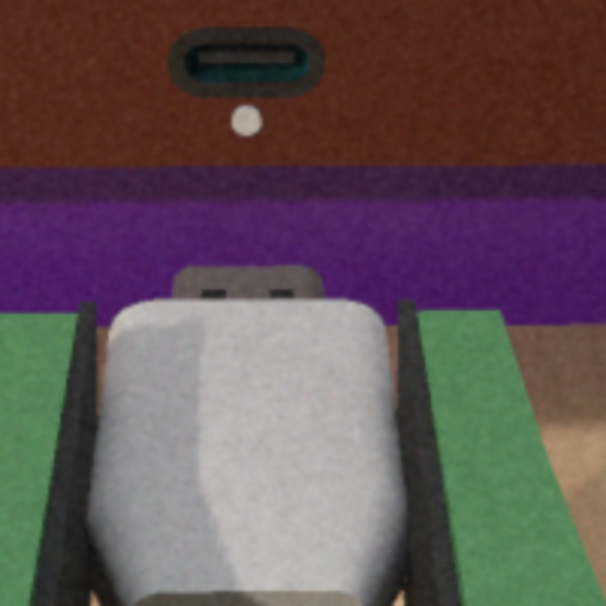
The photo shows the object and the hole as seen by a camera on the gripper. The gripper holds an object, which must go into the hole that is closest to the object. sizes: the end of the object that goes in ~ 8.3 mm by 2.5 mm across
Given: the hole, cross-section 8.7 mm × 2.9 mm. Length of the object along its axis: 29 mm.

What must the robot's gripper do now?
It's lined up and straight, so guide it straight in.
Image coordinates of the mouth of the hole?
x=246, y=62
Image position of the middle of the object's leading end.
x=247, y=284
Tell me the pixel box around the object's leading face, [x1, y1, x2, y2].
[173, 263, 322, 305]
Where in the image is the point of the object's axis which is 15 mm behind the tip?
x=247, y=439
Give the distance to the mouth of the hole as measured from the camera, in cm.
14.9 cm
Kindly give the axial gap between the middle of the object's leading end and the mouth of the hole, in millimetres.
30.5
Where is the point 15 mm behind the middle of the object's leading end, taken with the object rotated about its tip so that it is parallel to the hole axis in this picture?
x=247, y=439
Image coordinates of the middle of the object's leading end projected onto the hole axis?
x=246, y=282
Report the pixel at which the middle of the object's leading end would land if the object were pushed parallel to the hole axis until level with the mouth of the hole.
x=247, y=64
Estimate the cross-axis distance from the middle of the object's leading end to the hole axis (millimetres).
0.1
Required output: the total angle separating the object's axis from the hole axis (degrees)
0
